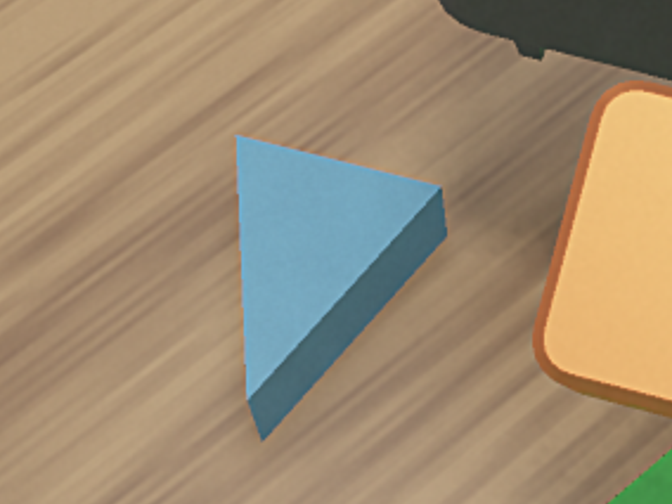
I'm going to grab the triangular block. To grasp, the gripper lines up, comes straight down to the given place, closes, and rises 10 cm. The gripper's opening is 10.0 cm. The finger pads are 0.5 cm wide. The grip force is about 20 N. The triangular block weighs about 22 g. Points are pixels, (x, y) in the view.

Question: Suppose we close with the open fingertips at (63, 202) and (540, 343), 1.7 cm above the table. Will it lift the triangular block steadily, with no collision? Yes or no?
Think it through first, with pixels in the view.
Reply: Way in: clear.
The fingers overlap it by 0.5 cm from their tips.
Width at the pads: 2.6 cm
Once gripped, the pads press on it about 20° from head-on.
Weight: about 22 g
Center of mass: (315, 261), 0.5 cm horizontally from the middle of where it's gripped
The pads can hold that.
Answer: Yes
